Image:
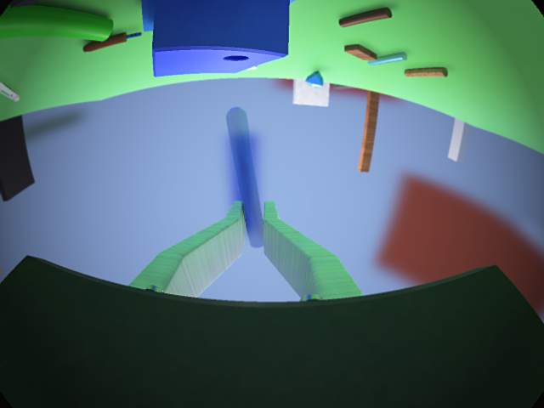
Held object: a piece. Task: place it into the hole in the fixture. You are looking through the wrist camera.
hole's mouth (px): [235, 58]
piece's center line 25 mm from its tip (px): [243, 161]
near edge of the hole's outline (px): [236, 55]
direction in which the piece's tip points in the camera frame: [-0.12, -0.89, -0.43]
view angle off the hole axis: 77.2°
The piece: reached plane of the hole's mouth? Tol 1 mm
no
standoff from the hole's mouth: 23 mm
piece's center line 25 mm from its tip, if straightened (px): [236, 161]
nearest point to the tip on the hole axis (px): [235, 107]
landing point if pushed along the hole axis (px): [235, 56]
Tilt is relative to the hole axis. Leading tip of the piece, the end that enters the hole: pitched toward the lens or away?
Away
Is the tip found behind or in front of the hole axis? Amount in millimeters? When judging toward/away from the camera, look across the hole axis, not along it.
3 mm in front
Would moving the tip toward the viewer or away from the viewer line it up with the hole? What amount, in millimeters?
3 mm away
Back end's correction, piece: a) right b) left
b
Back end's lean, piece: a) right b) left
a
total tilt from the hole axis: 8.5°
